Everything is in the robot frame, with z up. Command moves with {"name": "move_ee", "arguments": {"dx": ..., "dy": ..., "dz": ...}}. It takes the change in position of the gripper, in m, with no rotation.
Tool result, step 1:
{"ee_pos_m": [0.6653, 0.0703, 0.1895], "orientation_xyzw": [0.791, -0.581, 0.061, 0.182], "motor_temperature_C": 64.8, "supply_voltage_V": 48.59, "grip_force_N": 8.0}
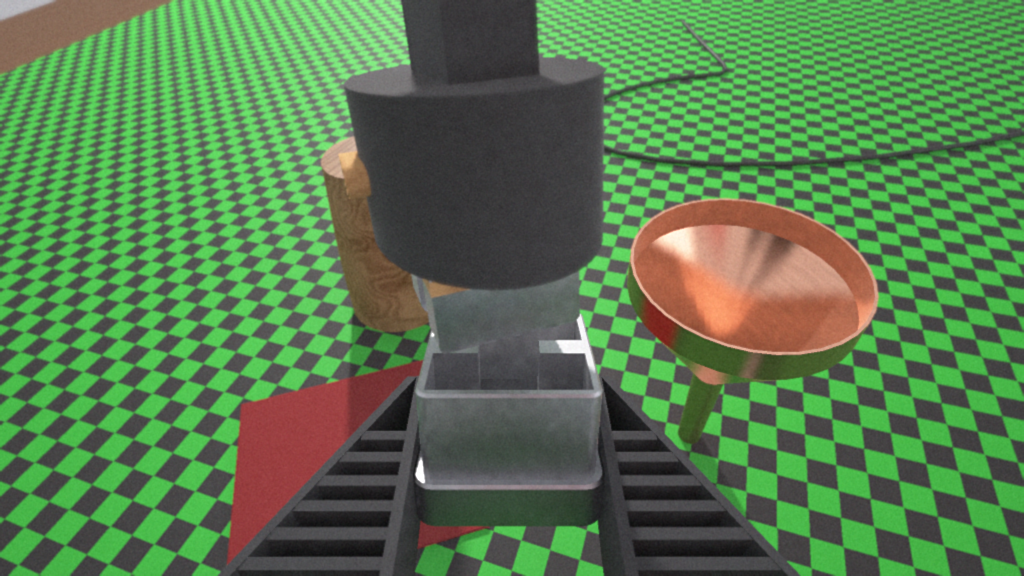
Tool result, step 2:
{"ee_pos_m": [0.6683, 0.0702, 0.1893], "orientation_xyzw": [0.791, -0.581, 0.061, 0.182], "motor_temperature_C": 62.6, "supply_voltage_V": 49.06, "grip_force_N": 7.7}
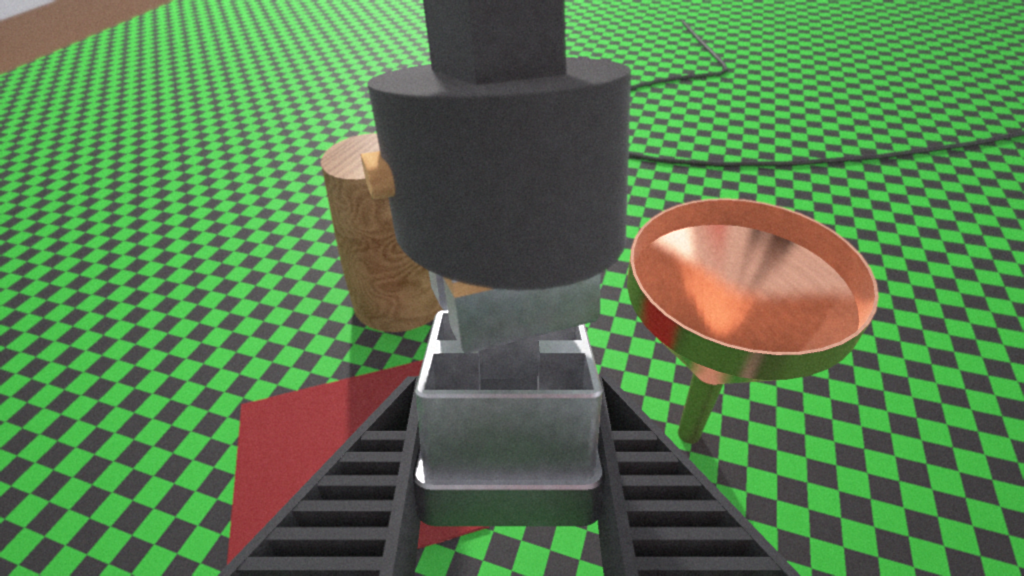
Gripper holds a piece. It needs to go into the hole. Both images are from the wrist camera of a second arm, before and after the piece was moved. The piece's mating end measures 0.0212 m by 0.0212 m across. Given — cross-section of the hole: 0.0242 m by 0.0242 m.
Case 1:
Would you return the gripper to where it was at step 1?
{"name": "move_ee", "arguments": {"dx": -0.0030, "dy": 0.0001, "dz": 0.0002}}
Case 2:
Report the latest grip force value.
7.7 N
